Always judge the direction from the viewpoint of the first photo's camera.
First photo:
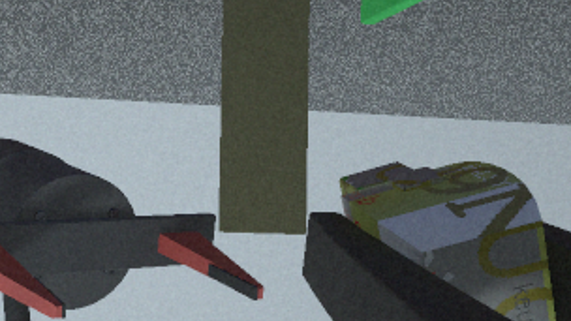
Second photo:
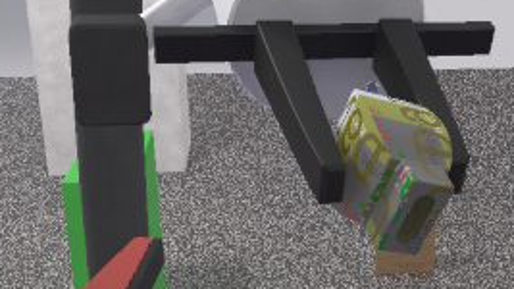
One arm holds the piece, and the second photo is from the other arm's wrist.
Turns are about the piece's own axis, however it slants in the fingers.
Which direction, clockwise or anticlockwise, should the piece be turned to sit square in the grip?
Clockwise
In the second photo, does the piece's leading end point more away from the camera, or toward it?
Toward
